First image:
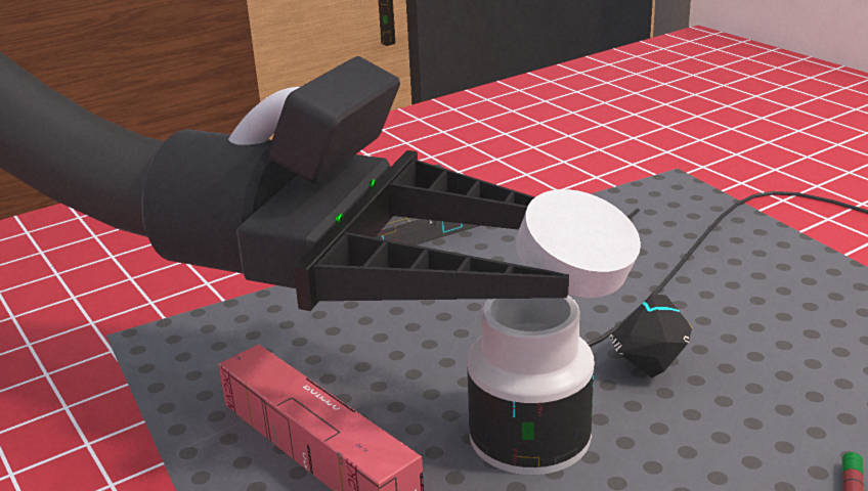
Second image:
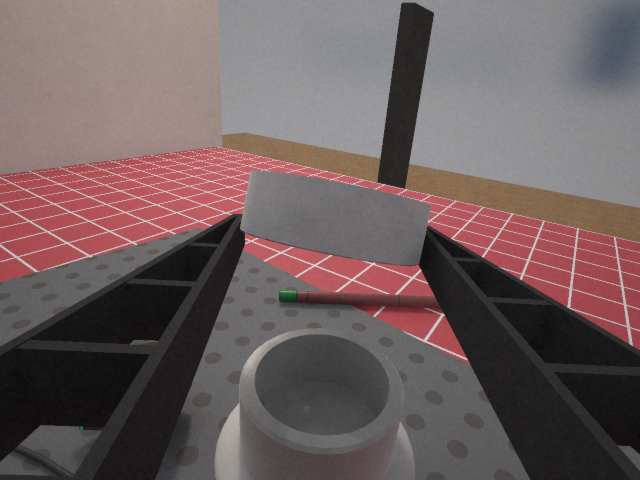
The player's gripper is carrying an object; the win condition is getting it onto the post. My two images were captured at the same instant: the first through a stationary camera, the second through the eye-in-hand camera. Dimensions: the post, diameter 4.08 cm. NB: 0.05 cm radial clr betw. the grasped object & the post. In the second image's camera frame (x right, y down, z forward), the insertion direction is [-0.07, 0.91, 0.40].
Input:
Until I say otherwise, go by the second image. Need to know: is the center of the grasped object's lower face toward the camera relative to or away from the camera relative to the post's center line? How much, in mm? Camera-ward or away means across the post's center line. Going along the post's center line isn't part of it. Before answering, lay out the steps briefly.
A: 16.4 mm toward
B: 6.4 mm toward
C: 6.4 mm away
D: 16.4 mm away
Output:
The second image: bottom at [329, 245], post at [322, 376]
The first image: bottom at [571, 255], post at [530, 309]
Let g be the gap along the axis, d the offset away from the second image's camera, and s the offset to the right in the second image
s ≈ -1.4 mm
In the second image it looks 32.1 mm out along the axis: 0.73 g + 0.69 d + 0.01 s = 32.1
In the first image it looks 21.5 mm out along the axis: 0.84 g - 0.19 d - 0.5 s = 21.5
Solving: g = 28.5 mm, d = 16.4 mm
Answer: D

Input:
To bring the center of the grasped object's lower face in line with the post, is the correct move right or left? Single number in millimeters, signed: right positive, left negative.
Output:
1.4

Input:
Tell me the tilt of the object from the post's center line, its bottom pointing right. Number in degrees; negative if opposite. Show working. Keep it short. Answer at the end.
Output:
Bottom at [329, 245]
10 mm back along its center line: [336, 207]
If it were straight, that would be at [332, 209]
The difference has a component of 4.1 px right
At about 3.93 px/mm, that's 4.1 / 3.93 = 1.0 mm
Its top leans asin(1.0 / 10) = 6° that way, so its bottom points left
Answer: -6

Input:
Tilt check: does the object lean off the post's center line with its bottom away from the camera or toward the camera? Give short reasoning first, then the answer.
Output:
If it were straight, the object would be seen about 66° from end-on
It's seen about 86° from end-on
Its top leans 86 - 66 = 20° away from the camera, so its bottom points toward the camera
Answer: toward
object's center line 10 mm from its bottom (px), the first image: [579, 237]
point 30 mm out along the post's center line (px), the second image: [332, 270]
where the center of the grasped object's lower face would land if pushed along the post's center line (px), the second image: [321, 334]
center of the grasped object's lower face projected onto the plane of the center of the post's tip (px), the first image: [570, 315]
